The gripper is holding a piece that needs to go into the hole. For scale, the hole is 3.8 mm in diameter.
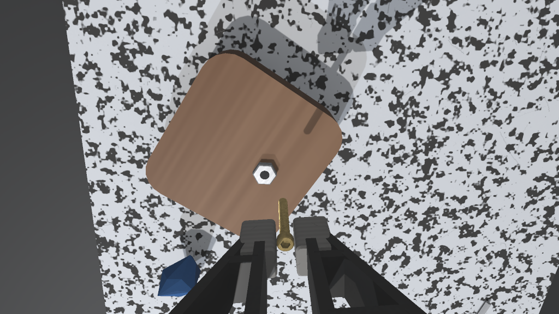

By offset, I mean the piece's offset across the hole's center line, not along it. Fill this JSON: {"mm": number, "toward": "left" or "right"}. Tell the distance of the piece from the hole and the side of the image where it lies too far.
{"mm": 6.2, "toward": "right"}
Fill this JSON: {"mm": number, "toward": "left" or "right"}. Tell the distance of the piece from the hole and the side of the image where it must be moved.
{"mm": 6.2, "toward": "left"}
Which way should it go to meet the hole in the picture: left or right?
Left
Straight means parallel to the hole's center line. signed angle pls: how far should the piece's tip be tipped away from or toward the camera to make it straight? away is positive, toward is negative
-3°
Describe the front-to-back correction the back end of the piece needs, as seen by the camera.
Leaning away from the camera
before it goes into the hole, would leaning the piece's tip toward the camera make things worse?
no
